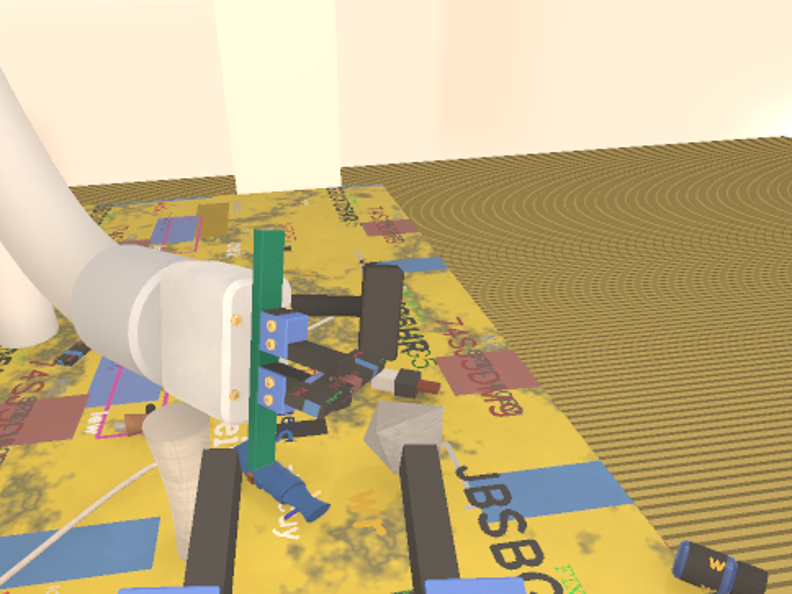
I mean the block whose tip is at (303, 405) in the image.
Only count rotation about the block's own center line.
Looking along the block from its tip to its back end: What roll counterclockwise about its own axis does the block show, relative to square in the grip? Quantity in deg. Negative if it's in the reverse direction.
-11
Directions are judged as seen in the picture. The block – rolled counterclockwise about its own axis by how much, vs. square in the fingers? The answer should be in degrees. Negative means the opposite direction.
-11
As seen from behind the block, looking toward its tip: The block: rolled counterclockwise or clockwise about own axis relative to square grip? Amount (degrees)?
Counterclockwise, 11 degrees
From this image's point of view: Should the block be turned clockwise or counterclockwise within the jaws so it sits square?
Counterclockwise
